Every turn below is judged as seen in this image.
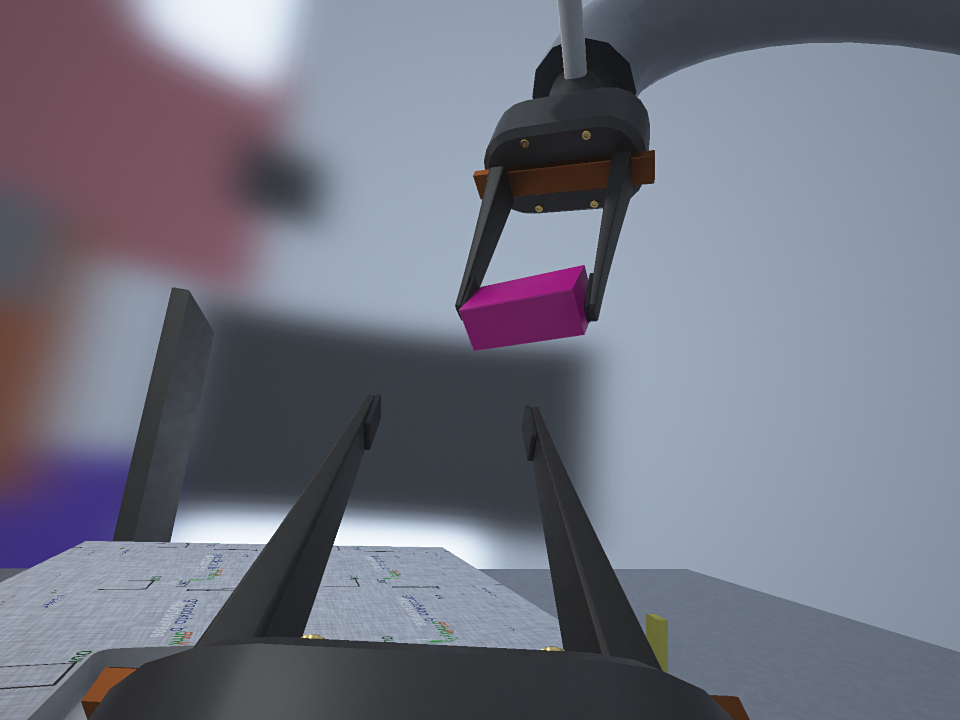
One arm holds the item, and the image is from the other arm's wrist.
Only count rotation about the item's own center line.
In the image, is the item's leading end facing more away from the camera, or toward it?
toward
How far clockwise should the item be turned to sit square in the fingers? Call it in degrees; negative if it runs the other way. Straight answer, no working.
+10
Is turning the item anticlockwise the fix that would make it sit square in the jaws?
no
